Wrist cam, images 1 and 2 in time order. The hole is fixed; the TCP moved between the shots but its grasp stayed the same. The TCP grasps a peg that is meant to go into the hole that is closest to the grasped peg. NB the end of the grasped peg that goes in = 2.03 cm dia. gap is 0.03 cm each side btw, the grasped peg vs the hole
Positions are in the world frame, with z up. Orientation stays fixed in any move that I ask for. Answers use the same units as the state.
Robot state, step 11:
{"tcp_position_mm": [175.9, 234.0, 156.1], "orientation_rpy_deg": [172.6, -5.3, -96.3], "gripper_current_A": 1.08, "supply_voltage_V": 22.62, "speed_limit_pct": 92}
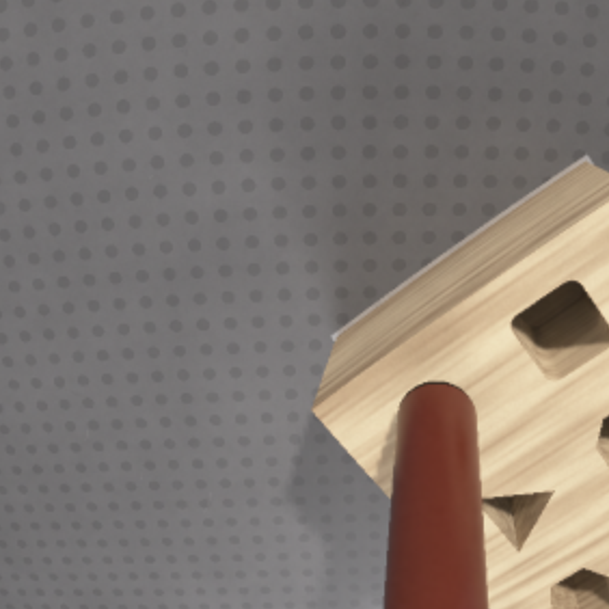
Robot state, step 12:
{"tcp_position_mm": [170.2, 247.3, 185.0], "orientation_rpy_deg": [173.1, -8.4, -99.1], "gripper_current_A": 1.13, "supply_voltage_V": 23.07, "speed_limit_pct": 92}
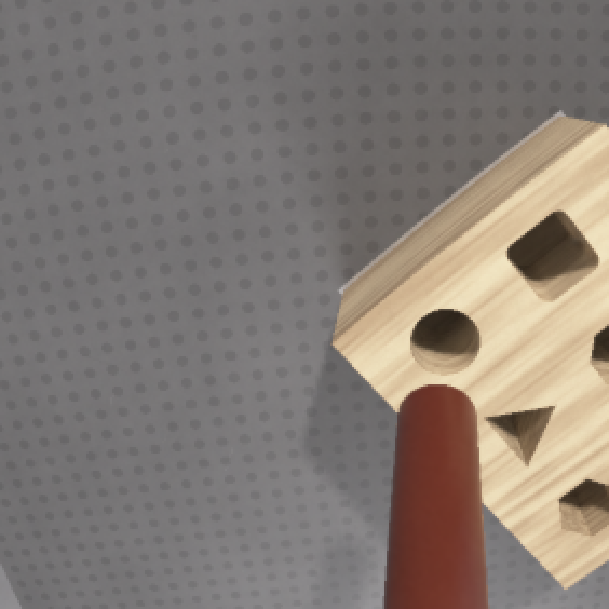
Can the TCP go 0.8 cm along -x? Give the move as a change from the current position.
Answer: [-8.0, 0.0, 0.0]
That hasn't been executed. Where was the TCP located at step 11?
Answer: [175.9, 234.0, 156.1]
